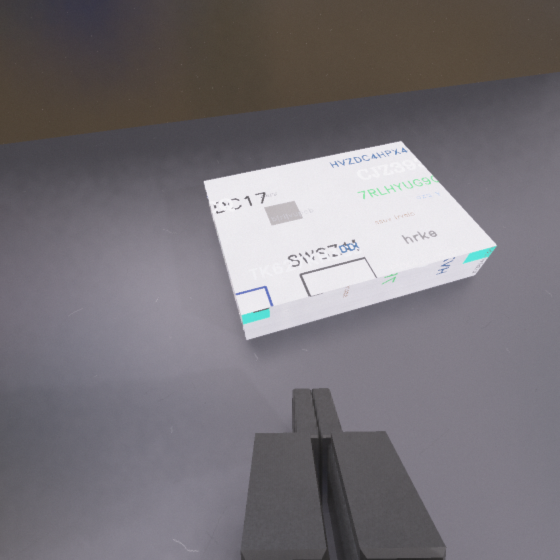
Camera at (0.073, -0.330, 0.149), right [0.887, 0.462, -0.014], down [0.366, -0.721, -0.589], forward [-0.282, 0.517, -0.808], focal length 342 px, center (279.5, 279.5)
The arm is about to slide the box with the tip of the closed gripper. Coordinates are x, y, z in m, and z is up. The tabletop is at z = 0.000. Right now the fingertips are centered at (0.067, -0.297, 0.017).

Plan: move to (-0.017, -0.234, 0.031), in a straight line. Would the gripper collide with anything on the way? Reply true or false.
true

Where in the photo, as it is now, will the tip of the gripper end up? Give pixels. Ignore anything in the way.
(211, 213)

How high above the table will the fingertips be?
0.031 m

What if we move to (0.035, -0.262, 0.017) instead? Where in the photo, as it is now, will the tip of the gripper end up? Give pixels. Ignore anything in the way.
(278, 312)

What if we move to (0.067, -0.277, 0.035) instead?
(336, 355)

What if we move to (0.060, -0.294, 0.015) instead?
(297, 404)

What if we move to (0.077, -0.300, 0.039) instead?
(343, 428)

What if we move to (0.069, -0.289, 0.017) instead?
(324, 403)

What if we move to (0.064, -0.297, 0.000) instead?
(303, 426)

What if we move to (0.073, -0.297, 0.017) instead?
(326, 426)
